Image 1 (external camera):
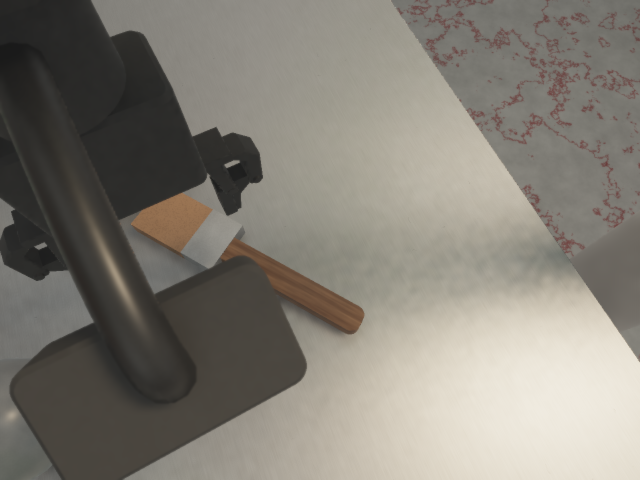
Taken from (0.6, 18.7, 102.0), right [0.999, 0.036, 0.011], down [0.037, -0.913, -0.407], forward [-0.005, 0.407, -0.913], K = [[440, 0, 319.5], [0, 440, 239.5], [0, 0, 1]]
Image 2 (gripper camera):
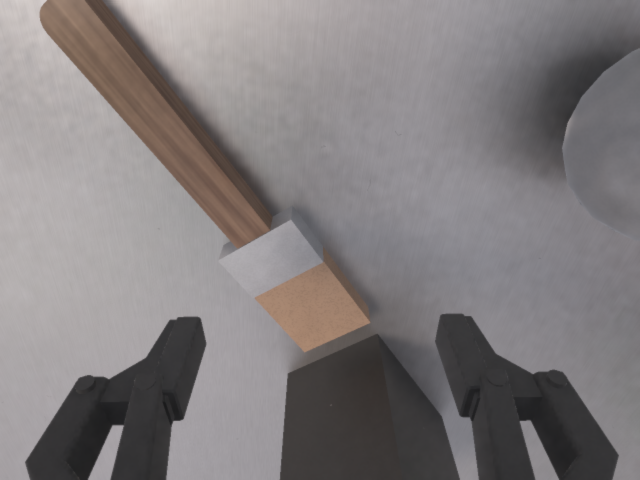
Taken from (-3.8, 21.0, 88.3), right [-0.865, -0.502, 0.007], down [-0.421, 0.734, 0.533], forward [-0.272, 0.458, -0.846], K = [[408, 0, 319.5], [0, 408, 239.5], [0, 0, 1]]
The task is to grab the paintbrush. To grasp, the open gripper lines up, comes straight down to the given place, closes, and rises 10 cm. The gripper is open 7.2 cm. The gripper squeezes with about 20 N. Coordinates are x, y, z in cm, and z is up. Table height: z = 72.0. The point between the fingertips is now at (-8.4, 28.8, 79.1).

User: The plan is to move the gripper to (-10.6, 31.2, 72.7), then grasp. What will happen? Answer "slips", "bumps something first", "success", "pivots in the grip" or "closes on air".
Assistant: bumps something first
